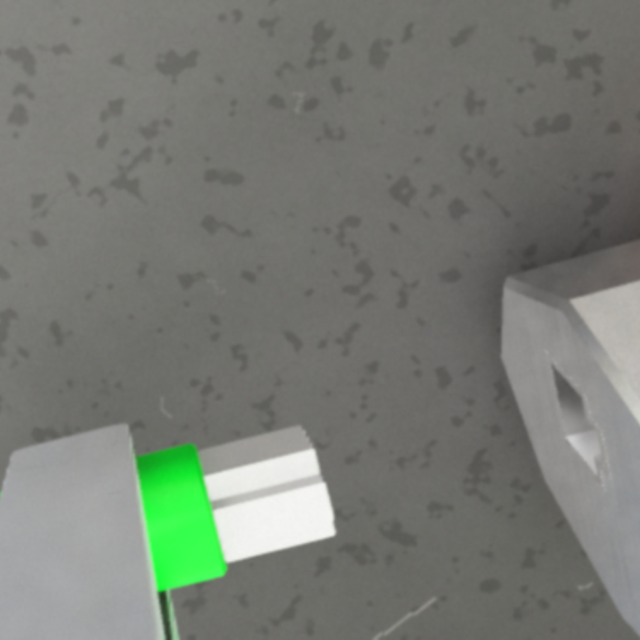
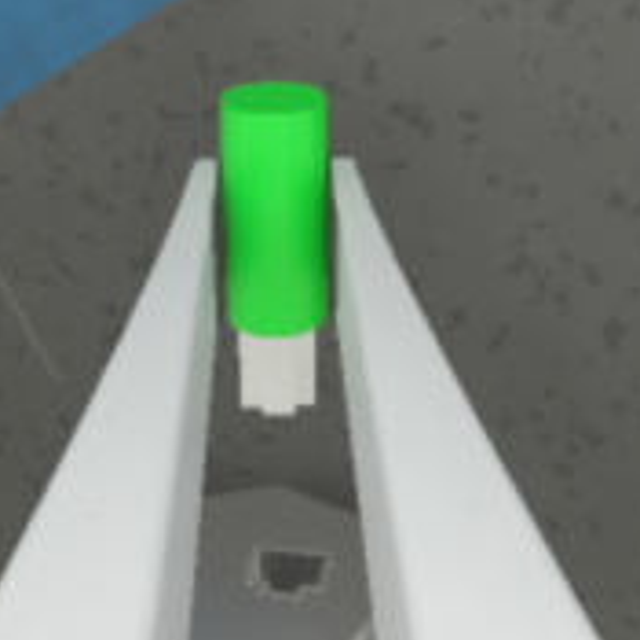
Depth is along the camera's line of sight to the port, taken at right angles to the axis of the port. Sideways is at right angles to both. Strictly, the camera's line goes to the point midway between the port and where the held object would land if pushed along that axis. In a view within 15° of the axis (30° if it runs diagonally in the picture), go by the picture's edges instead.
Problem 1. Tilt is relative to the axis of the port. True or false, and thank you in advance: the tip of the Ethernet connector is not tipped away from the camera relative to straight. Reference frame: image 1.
False
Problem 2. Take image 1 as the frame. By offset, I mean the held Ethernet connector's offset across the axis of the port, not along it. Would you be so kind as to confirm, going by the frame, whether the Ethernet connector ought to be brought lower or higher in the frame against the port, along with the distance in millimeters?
Lower, 0.9 mm
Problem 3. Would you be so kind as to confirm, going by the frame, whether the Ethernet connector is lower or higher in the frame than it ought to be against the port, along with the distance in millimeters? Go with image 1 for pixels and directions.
Higher, 0.9 mm
